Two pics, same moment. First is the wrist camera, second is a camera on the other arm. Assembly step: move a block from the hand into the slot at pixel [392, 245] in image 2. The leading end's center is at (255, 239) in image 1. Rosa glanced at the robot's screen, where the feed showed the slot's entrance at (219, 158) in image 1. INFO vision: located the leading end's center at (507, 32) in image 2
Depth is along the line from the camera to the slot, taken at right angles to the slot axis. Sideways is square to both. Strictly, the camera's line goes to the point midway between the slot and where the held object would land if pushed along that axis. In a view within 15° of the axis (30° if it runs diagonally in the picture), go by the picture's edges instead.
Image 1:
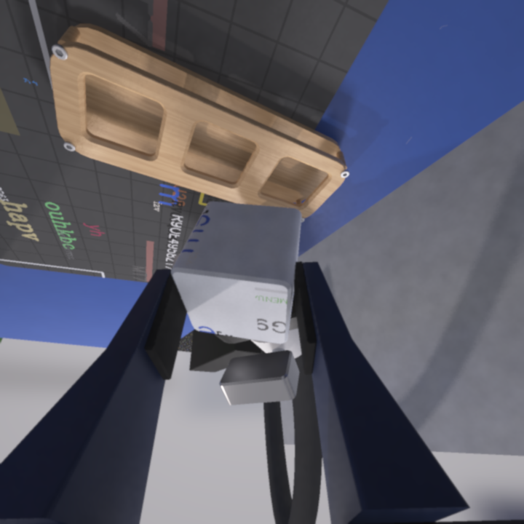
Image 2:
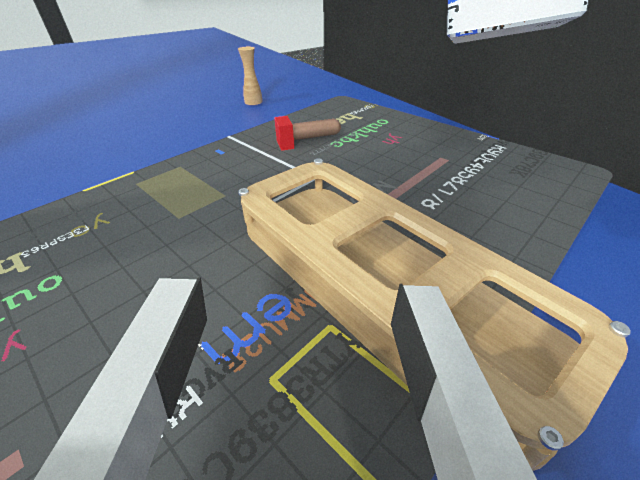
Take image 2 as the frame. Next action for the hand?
Tilt the block's rear end 11 deg right and 13 deg to the near side, pivoting on its leading end. Roll it 29 deg clockwise, as seen from its rear end. Shift the block 24.0 mm left and 24.2 mm to the near side. Then slide it straight in.
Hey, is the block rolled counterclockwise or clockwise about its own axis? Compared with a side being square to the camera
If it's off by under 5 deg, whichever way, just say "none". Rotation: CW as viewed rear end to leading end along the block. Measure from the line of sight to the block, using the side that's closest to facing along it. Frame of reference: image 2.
none
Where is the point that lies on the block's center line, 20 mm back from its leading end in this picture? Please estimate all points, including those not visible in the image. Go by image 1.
(244, 276)
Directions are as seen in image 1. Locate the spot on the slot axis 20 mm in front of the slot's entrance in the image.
(217, 180)
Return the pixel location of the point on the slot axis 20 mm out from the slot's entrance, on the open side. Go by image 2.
(397, 209)
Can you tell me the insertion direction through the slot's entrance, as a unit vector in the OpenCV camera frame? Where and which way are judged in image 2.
[0.02, 0.76, 0.65]
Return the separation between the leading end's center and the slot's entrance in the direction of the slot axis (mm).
82.3
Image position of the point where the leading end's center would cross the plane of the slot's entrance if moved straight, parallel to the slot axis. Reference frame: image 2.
(450, 225)
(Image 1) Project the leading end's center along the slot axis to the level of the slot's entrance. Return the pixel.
(253, 120)
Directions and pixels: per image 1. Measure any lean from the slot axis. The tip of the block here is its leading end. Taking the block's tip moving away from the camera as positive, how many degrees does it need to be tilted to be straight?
-11°
